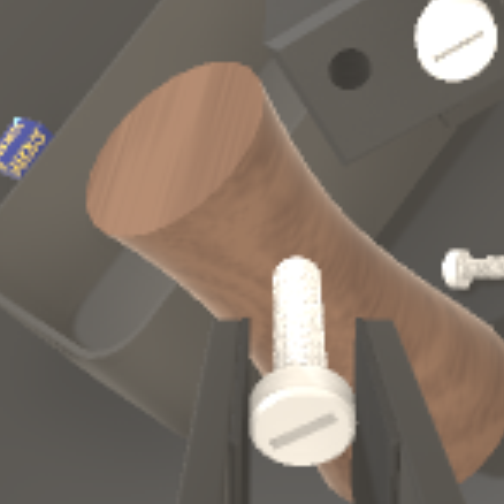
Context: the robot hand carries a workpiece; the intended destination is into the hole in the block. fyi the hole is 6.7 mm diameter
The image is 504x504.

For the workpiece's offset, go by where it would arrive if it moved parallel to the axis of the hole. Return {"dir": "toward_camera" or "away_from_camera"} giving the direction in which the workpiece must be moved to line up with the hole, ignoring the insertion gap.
{"dir": "toward_camera"}
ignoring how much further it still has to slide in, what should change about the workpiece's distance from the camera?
make it closer
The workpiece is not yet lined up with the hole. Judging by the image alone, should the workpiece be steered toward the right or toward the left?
Toward the right
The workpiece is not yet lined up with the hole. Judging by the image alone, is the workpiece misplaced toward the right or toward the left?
Toward the left
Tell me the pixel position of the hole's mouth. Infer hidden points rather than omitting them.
(349, 69)
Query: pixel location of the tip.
(296, 276)
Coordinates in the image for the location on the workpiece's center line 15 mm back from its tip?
(299, 351)
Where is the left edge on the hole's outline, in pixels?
(328, 71)
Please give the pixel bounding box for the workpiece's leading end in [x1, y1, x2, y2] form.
[273, 256, 319, 295]
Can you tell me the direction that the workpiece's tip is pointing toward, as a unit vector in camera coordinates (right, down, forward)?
[0.00, -0.67, 0.74]
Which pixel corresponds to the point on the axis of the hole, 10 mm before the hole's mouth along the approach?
(353, 98)
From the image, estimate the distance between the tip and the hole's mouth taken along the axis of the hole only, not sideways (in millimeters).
50
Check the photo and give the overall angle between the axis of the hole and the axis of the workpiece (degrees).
0
